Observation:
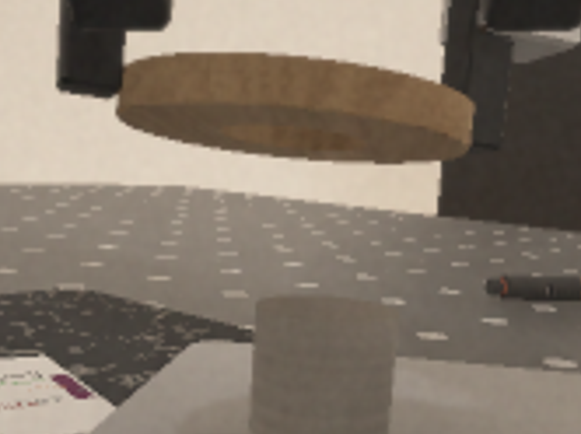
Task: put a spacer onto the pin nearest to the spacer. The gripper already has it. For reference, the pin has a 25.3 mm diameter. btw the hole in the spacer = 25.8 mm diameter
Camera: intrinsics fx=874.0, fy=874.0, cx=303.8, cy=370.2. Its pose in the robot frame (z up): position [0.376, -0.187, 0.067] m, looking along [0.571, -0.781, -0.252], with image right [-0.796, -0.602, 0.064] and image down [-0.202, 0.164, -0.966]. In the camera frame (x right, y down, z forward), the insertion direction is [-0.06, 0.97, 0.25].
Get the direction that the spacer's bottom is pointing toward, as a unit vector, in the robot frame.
[-0.06, 0.12, -0.99]
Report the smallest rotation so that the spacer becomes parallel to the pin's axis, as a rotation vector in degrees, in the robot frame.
[-7, -3, 0]
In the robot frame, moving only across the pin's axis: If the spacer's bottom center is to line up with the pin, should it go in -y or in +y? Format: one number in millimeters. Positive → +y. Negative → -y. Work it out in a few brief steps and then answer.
Move right ≈ 7.8 mm, along [-0.81, -0.59, 0.00]
Move away from the camera ≈ -4.4 mm, along [0.59, -0.81, 0.00]
y: 7.8 × -0.59 + -4.4 × -0.81 = -1.0 mm
Answer: -1.0
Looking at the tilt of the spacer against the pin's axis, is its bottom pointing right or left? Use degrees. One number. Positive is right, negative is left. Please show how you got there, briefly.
Bottom at (293,138)
10 mm back along its center line: (298,78)
If it were straight, that would be at (297,77)
The difference has a component of 1.5 px right
At about 5.88 px/mm, that's 1.5 / 5.88 = 0.3 mm
Its tail end leans asin(0.3 / 10) = 2° that way, so its bottom points left
Answer: -2
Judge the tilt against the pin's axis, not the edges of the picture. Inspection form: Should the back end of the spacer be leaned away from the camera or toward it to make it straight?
The back end should be leaned 8° toward the camera.
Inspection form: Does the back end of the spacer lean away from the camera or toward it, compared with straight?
The back end leans 8° away from the camera.
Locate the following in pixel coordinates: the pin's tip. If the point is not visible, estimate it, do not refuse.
(327,308)
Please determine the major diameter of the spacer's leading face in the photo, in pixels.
354 px
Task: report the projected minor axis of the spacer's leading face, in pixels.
51 px
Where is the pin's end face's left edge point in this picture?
(255,303)
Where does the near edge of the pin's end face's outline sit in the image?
(328,322)
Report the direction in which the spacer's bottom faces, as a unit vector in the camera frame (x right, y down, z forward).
[-0.09, 0.99, 0.12]
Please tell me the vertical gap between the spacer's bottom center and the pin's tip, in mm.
28.4 mm
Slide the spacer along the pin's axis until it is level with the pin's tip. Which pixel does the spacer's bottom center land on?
(283,300)
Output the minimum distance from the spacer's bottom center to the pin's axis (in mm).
9.0 mm
